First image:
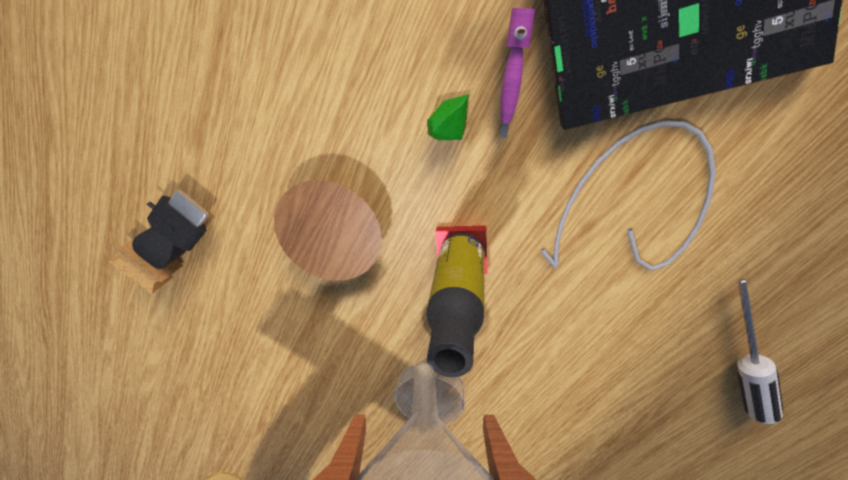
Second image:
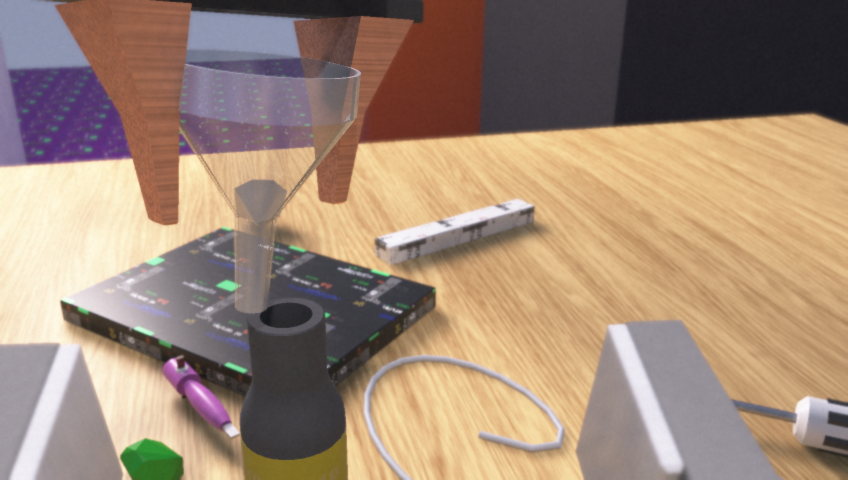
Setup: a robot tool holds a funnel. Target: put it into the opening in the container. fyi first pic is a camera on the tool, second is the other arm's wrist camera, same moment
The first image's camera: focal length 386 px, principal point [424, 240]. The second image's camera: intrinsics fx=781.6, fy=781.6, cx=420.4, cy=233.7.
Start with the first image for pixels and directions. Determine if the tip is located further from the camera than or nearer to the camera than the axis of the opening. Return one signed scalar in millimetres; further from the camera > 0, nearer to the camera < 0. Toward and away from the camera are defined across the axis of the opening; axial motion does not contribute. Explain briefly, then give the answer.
The first image: tip at [424, 369], opening at [449, 361]
The second image: tip at [251, 306], opening at [286, 315]
Let g be the gap along the axis, d the offset away from the first image's camera, and s the offset to the right in the first image
s ≈ -10.3 mm
In the first image it looks 5.1 mm out along the axis: 0.71 g + 0.71 d + 0.03 s = 5.1
In the second image it looks 2.8 mm out along the axis: 0.88 g - 0.43 d + 0.21 s = 2.8
Solving: g = 6.3 mm, d = 1.3 mm
Answer: 1.3
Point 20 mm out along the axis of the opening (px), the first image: [445, 398]
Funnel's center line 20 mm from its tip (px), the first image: [424, 409]
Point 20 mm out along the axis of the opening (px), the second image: [281, 246]
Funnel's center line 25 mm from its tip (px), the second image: [255, 213]
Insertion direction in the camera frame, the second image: [-0.01, 0.92, 0.39]
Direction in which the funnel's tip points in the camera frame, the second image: [-0.11, 0.94, 0.31]
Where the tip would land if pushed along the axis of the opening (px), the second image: [252, 328]
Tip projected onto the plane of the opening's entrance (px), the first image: [426, 359]
